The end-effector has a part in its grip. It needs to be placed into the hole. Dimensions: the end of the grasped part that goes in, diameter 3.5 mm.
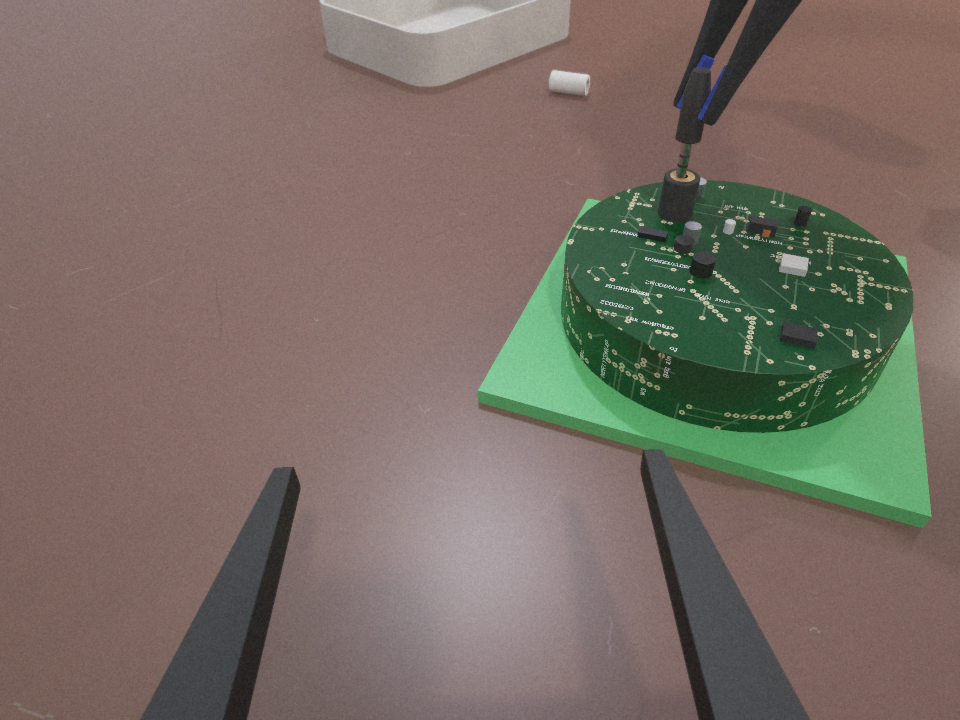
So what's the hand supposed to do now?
Move the part 0.7 mm to the right and 1.3 mm away from the viewer. Then push it straight in.
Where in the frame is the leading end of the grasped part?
x=680, y=177
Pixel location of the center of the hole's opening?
x=682, y=175
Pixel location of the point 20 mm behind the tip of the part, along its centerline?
x=691, y=121
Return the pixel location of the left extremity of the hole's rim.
x=677, y=175
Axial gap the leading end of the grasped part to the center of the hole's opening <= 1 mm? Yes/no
Yes
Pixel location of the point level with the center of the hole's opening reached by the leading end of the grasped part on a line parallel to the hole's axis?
x=680, y=177
